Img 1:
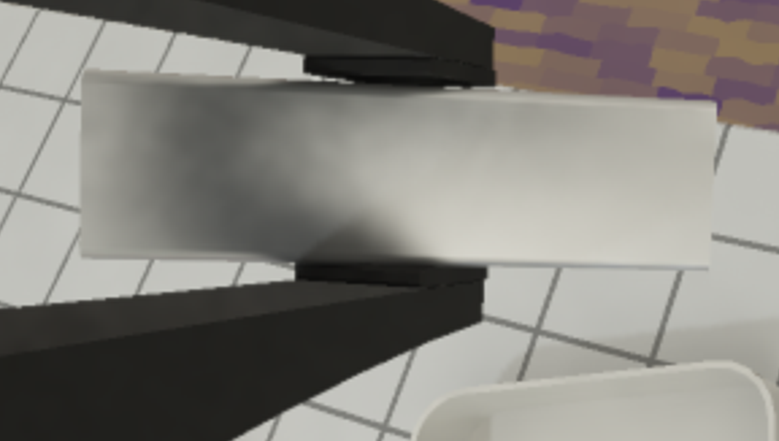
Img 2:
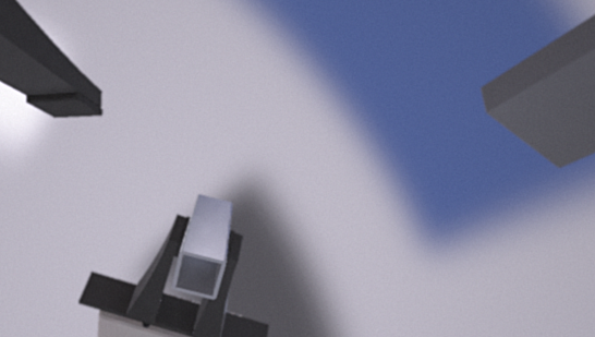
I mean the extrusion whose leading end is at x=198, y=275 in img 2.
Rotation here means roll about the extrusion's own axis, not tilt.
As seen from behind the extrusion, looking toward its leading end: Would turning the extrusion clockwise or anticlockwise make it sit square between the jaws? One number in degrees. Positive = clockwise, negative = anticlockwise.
-4.0
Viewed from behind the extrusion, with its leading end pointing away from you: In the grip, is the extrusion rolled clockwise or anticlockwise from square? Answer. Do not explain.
Clockwise
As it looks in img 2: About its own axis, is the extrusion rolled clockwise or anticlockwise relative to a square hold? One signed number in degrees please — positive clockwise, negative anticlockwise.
-4.0
